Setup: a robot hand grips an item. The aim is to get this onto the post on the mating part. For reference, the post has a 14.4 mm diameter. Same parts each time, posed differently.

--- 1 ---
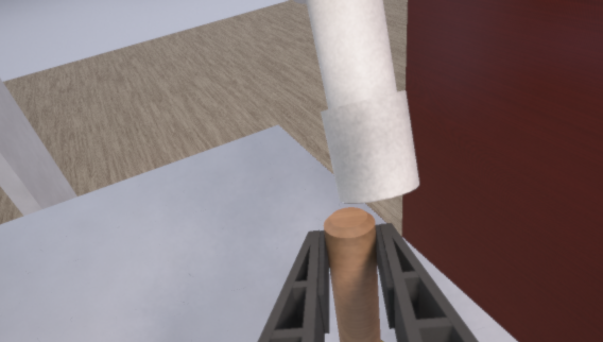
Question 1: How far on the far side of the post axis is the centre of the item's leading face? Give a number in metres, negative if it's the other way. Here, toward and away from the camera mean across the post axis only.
0.0023

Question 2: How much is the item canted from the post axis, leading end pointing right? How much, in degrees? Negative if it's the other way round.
7

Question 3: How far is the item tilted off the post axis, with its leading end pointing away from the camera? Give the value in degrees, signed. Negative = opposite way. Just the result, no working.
-18

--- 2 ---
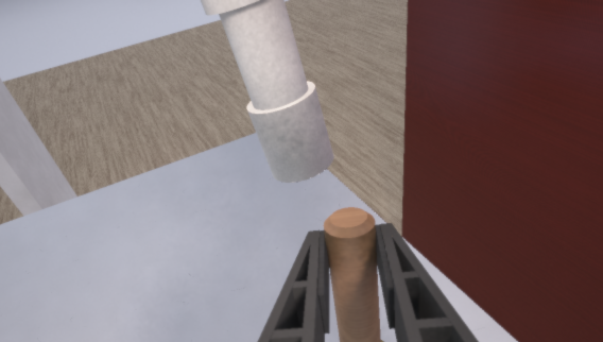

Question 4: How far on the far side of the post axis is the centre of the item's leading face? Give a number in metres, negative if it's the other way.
0.0313

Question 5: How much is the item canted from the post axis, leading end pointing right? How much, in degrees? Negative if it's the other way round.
8

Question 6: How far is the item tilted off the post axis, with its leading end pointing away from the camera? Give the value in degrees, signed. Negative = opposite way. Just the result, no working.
3

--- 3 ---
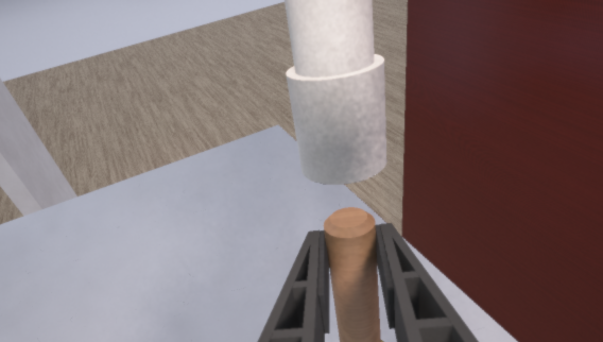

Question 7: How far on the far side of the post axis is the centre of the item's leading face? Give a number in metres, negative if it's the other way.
0.0000

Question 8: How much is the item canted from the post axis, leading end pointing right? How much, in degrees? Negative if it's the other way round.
0

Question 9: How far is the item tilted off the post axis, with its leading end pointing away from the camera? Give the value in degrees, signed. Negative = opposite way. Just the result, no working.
0

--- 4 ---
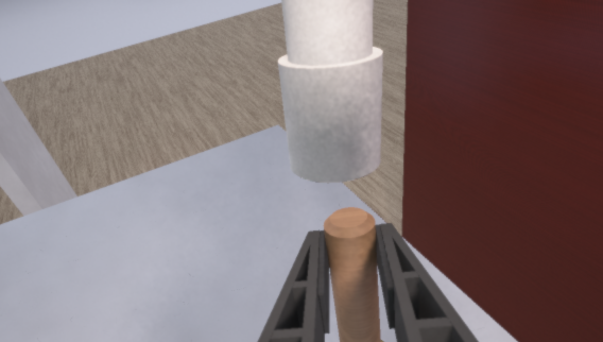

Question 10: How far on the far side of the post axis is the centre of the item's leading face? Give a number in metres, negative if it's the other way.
-0.0049

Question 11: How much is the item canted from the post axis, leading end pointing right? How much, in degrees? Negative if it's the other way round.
-3

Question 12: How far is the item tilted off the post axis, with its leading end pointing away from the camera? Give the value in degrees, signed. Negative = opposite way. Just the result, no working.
-1

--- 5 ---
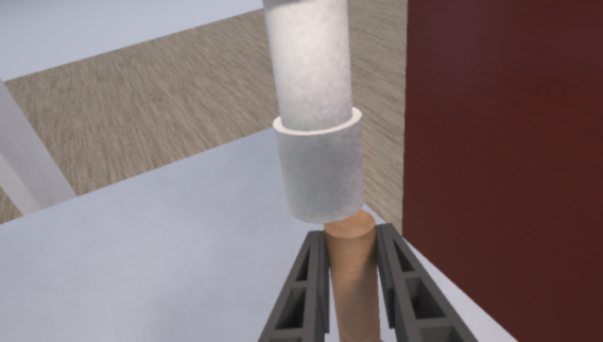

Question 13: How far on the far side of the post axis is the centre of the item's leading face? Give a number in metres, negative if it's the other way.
0.0025

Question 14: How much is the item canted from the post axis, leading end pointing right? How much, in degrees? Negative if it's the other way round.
-1

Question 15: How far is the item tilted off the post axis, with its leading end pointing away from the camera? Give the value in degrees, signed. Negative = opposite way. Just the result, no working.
-1

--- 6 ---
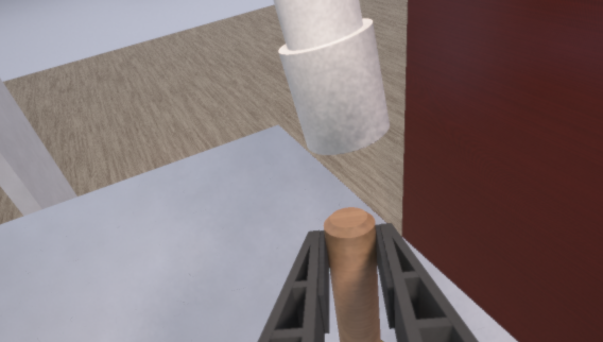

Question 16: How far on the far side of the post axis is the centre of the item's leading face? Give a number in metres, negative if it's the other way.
0.0058

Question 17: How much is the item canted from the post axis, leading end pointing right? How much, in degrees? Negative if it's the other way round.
8

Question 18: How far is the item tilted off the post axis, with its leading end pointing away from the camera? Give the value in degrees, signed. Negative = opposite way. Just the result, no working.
2

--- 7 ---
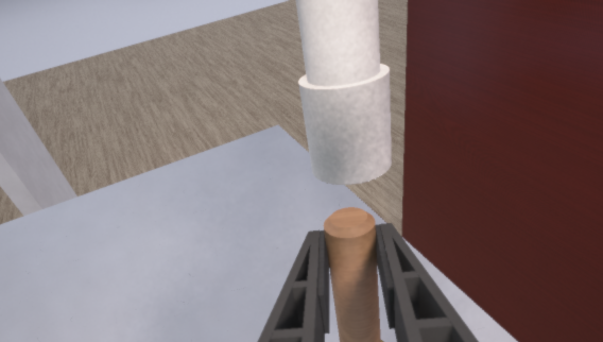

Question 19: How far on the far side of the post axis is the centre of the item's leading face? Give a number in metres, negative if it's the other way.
0.0068

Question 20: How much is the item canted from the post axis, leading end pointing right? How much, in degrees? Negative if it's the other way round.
0

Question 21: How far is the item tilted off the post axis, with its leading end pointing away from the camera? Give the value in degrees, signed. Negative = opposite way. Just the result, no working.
0

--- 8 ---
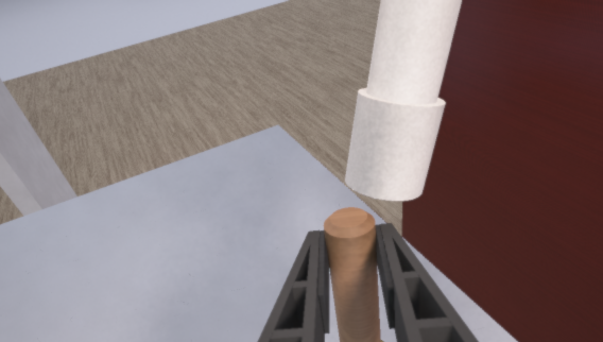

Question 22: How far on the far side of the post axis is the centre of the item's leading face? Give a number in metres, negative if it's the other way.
0.0069

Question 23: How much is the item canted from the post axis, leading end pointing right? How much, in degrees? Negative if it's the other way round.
-13

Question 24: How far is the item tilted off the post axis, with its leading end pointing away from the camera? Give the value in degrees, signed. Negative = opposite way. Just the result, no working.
-6
